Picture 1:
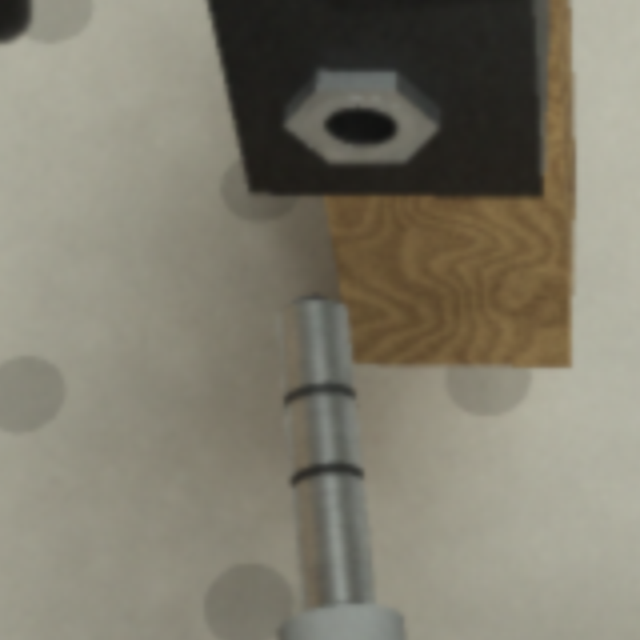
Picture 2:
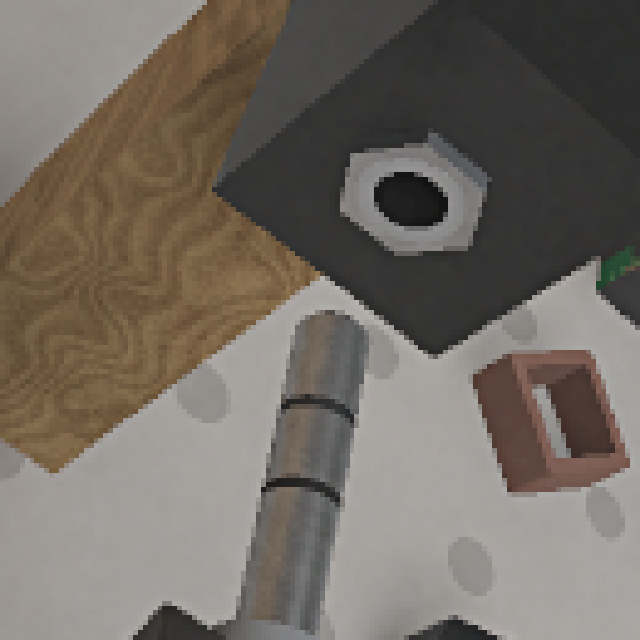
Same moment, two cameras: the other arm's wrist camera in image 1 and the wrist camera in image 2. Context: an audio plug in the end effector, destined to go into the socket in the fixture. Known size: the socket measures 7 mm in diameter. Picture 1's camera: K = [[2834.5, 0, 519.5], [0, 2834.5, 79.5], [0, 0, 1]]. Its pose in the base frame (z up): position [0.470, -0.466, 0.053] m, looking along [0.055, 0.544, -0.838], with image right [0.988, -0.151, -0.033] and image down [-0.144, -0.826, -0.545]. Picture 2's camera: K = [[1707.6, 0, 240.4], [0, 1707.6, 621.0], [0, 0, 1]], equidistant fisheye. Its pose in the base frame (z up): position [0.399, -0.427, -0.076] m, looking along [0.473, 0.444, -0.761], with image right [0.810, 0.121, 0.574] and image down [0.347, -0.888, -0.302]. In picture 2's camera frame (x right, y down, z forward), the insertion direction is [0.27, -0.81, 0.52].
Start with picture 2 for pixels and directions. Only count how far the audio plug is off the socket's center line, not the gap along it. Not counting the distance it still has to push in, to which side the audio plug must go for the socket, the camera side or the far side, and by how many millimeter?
To the far side, 1.4 mm.

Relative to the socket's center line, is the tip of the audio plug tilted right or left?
Left

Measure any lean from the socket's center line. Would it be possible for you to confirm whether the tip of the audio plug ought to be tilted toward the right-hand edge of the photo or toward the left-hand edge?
It ought to be tilted toward the right-hand edge.

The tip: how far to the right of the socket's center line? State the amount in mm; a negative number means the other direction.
-2.9

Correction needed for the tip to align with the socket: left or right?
Right

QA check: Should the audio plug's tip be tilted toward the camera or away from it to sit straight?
The tip should be tilted 7° away from the camera.

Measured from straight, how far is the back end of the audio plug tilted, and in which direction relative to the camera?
7°, away from the camera
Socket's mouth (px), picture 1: x=361, y=126
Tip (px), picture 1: x=311, y=305
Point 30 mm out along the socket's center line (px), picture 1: x=339, y=417
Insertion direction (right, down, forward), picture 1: [0.03, -0.84, 0.54]
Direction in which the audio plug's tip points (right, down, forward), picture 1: [-0.12, -0.86, 0.49]
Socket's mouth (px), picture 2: x=411, y=200
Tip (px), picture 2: x=334, y=326
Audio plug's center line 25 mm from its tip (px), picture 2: x=283, y=593
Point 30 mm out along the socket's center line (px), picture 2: x=333, y=446
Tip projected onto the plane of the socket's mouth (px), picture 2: x=383, y=179
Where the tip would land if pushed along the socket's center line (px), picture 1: x=326, y=126
